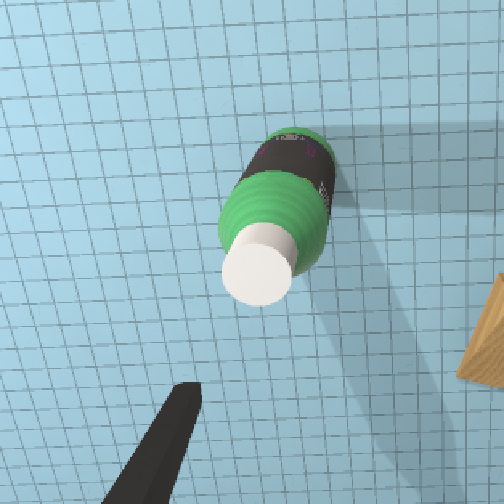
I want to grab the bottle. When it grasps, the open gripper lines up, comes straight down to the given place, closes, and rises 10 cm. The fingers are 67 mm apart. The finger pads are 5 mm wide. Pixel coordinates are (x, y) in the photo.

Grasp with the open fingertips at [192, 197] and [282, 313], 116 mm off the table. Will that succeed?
No
